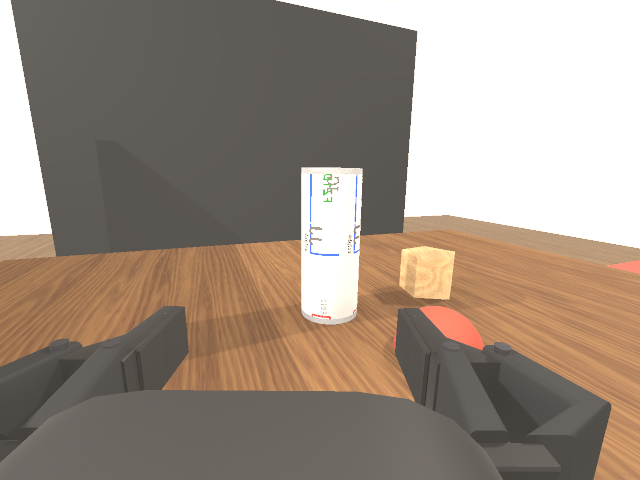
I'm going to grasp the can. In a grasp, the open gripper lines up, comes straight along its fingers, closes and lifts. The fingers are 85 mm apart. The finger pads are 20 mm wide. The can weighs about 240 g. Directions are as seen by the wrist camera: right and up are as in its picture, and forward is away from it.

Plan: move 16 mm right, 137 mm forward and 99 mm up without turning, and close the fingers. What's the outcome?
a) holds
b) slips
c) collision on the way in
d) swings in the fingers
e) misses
a

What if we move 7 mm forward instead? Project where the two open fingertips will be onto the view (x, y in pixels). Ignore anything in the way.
(195, 324) and (392, 326)

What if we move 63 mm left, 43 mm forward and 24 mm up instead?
(106, 262) and (261, 264)

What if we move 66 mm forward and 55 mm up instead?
(233, 209) and (369, 211)

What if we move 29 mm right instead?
(259, 329) and (467, 331)
